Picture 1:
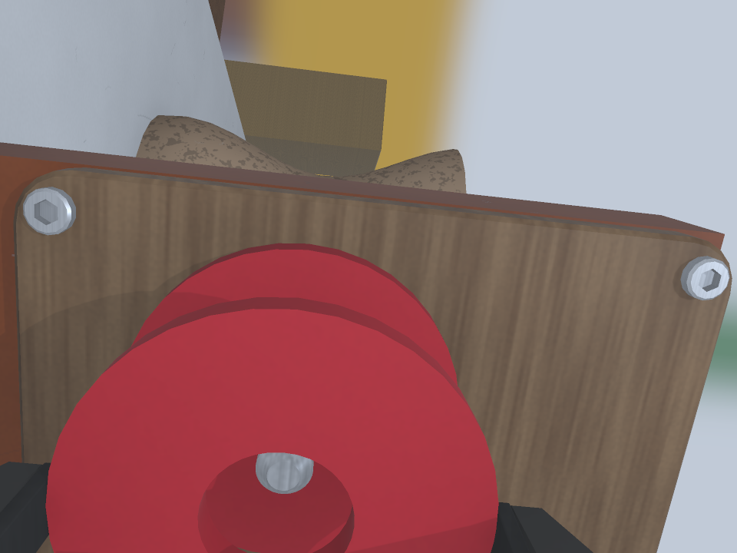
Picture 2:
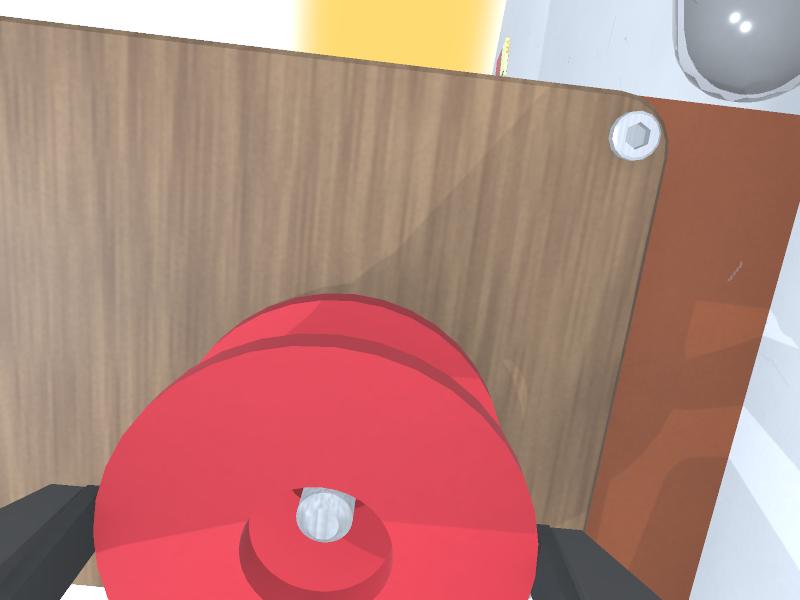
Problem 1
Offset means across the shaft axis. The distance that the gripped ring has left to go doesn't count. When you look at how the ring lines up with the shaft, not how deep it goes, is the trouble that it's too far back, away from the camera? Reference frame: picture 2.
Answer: No
